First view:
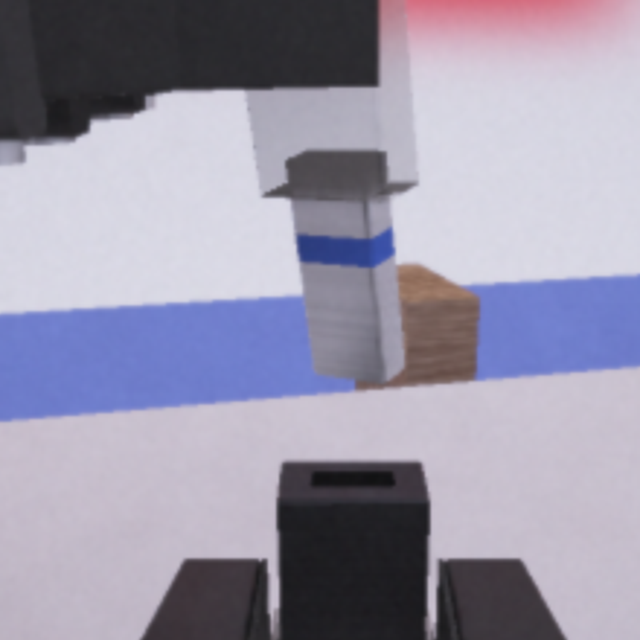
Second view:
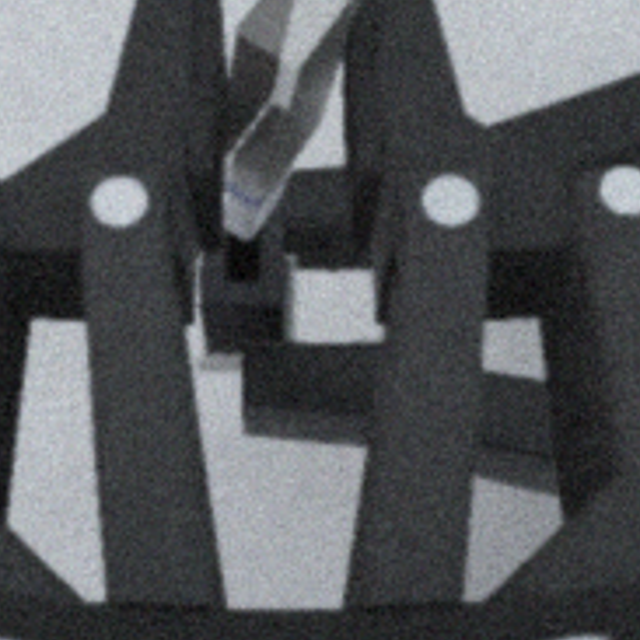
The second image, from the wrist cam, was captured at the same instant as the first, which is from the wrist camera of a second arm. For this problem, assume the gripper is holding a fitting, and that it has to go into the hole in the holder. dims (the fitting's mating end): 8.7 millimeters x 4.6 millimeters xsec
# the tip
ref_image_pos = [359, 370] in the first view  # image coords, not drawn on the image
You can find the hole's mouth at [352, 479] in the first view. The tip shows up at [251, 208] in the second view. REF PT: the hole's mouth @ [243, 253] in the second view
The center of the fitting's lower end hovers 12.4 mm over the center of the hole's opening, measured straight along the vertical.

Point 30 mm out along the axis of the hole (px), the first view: [353, 185]
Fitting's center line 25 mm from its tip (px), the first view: [329, 109]
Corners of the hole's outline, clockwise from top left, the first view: [311, 471], [393, 470], [395, 487], [310, 487]
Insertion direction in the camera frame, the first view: [0.00, 0.90, 0.43]
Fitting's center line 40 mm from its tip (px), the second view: [290, 57]
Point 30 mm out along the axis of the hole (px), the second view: [235, 141]
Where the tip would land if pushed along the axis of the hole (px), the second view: [253, 249]
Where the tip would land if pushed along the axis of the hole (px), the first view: [358, 484]
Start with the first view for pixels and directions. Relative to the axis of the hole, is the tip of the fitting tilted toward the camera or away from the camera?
Away
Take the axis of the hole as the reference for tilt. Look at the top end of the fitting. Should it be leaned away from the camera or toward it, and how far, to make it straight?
Away from the camera, 7 degrees
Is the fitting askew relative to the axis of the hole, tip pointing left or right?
Right
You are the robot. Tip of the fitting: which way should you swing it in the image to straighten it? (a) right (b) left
b
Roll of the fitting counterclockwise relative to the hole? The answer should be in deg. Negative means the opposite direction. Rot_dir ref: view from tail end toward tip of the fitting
-32
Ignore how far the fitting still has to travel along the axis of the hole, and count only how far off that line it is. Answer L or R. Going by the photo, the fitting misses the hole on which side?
R
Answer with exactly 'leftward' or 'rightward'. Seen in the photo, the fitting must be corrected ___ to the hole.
leftward
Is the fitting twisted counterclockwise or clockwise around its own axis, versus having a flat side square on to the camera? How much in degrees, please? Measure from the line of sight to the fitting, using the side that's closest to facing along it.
Clockwise, 33°
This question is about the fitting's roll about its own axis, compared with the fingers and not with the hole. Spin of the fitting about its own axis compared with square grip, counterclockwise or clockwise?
Clockwise
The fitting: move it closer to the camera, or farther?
Farther
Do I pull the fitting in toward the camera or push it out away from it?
Push it out away from the camera, 1 mm.
